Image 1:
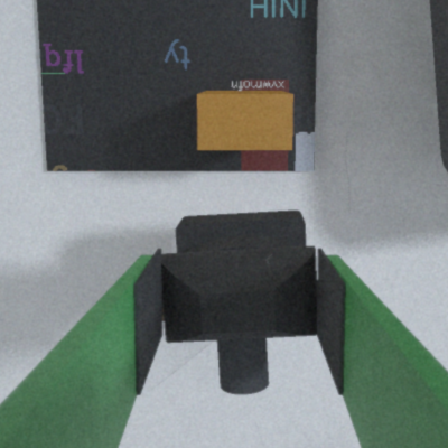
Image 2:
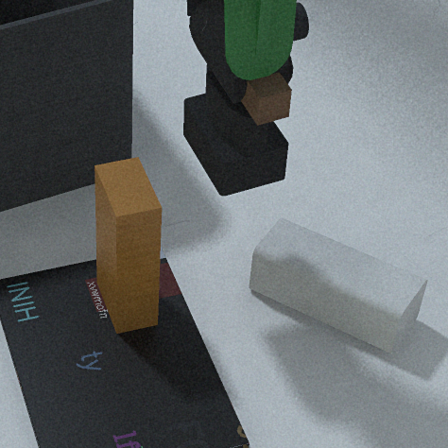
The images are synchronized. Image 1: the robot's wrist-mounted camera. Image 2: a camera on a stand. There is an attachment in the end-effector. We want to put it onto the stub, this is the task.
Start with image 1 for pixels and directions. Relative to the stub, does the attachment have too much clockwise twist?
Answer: No.
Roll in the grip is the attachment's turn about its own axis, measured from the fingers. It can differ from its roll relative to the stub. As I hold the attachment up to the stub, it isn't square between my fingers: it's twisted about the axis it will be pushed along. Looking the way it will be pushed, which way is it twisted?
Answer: Counterclockwise
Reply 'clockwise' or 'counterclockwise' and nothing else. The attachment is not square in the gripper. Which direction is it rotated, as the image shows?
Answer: counterclockwise
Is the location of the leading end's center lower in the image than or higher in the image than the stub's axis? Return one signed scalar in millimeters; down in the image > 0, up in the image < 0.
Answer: 33.6
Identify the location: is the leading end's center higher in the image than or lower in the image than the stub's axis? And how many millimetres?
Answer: lower, 33.6 mm
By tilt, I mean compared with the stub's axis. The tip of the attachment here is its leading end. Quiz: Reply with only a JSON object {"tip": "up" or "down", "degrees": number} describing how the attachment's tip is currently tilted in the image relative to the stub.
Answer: {"tip": "down", "degrees": 2.1}
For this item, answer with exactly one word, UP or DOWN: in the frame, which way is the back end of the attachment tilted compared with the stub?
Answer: UP
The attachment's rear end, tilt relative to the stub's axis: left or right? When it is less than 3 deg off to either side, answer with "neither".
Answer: neither
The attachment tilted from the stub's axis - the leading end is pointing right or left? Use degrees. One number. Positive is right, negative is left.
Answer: 1.4
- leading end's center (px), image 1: [243, 252]
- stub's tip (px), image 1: [245, 122]
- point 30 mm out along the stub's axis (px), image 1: [246, 130]
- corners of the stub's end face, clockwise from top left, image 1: [197, 94], [293, 94], [292, 150], [197, 150]
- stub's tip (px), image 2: [127, 186]
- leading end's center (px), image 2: [233, 155]
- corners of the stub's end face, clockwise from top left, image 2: [94, 165], [138, 156], [162, 207], [116, 216]
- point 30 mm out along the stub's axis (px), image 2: [128, 107]
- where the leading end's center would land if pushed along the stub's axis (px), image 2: [232, 166]
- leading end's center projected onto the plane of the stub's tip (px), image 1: [243, 248]
